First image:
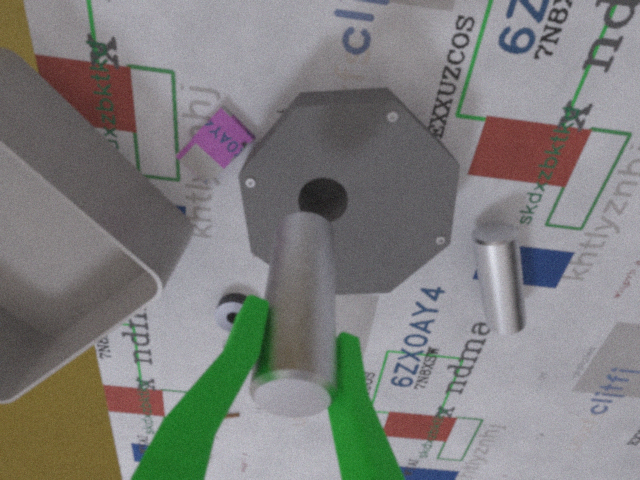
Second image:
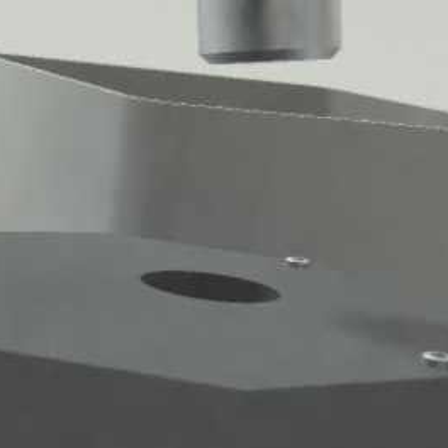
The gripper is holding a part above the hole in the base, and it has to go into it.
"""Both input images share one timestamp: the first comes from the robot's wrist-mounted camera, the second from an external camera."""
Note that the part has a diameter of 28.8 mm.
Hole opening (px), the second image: (210, 286)
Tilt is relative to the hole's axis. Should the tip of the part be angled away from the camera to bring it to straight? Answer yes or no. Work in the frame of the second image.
yes
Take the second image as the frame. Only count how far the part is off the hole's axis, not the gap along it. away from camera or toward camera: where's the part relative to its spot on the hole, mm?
away from camera, 7.5 mm
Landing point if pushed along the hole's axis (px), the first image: (308, 193)
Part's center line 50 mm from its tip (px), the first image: (298, 316)
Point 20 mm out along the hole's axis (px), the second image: (222, 190)
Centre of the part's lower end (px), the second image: (270, 61)
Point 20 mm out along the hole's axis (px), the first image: (322, 217)
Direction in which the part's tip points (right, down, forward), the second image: [0.05, 0.97, 0.23]
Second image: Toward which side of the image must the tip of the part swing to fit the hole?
Left
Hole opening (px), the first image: (323, 201)
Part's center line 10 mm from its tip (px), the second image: (268, 10)
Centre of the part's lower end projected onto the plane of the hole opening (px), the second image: (239, 283)
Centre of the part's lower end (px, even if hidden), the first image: (305, 233)
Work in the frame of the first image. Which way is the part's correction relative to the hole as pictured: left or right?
Right
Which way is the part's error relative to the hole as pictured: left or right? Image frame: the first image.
Left
